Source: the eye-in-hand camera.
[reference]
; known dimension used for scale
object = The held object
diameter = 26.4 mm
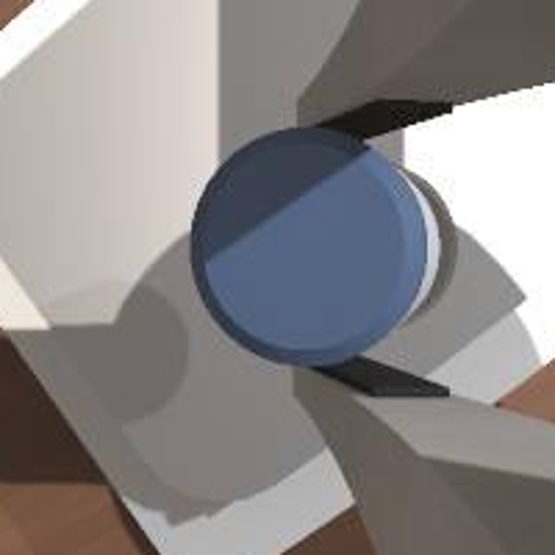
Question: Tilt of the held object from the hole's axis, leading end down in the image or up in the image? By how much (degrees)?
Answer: 0 degrees
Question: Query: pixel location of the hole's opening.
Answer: [373, 247]
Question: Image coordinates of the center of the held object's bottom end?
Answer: [356, 247]
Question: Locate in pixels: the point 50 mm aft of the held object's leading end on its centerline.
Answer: [311, 247]
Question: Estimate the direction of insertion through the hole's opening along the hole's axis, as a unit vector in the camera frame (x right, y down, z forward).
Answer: [0.41, -0.04, 0.91]
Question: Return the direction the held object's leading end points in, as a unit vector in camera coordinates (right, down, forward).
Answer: [0.41, -0.04, 0.91]
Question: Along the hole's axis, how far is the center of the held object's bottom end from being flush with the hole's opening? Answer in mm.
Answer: Can't tell exactly from nearly end-on: roughly 37 to 62 mm. A side view would help.
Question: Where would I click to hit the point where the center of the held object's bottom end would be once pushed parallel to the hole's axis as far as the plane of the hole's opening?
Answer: [381, 248]
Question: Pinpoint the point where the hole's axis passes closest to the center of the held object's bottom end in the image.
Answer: [346, 246]
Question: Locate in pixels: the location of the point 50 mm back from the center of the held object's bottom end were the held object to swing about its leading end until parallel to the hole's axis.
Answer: [311, 247]
